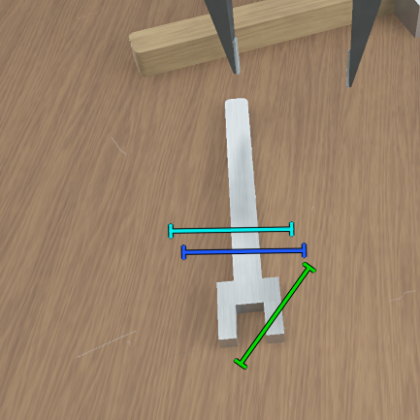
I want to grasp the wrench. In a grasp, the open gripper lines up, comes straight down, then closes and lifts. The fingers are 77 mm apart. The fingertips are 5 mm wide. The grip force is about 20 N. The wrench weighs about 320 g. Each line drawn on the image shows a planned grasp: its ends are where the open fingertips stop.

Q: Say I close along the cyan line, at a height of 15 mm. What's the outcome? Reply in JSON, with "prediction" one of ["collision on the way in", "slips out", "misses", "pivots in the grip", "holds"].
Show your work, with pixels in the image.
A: Open fingertips: (170, 231) and (291, 229)
Way in: clear.
Between the pads: nothing. They close 5 mm short of it.
Answer: {"prediction": "misses"}
